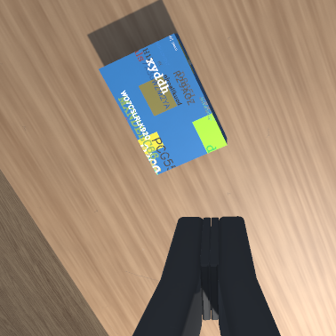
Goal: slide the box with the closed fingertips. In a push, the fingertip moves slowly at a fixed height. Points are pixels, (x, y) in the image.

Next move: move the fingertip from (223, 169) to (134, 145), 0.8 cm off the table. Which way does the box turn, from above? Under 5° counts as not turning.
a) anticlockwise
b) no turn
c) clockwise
c
